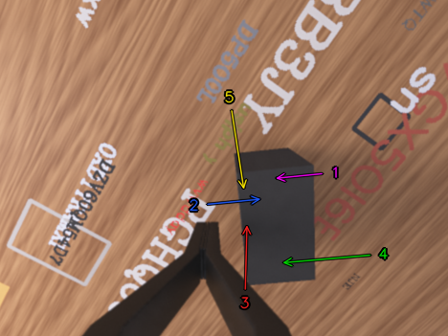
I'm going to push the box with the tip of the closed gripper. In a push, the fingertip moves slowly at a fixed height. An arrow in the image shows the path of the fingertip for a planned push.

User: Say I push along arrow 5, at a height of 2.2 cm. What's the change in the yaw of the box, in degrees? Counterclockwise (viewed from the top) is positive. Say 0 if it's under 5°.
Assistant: 9
